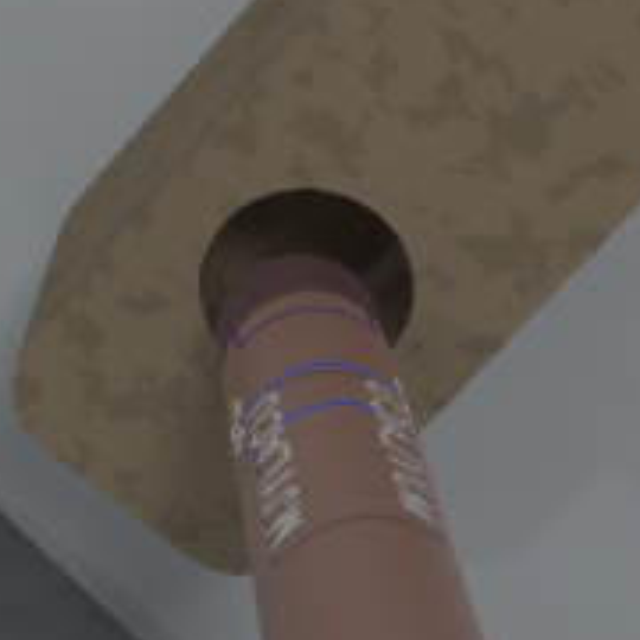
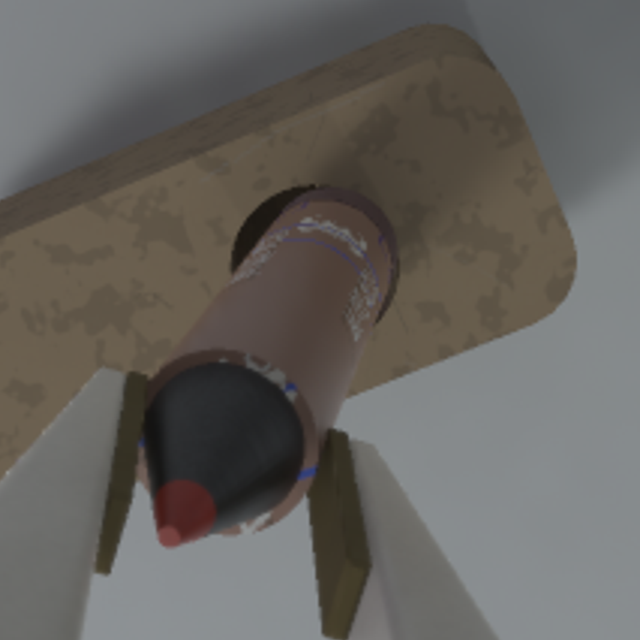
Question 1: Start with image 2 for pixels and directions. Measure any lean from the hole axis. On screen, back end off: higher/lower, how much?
Higher, 2°
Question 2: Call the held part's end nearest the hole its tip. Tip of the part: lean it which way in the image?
Left
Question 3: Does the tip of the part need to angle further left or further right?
Further left
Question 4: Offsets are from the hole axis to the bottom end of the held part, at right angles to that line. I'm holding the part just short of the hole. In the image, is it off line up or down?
up
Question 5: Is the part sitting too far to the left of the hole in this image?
No
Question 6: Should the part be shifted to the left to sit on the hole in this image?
Yes
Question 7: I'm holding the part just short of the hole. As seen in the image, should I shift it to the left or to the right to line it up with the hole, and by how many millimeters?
To the left, 2.6 mm
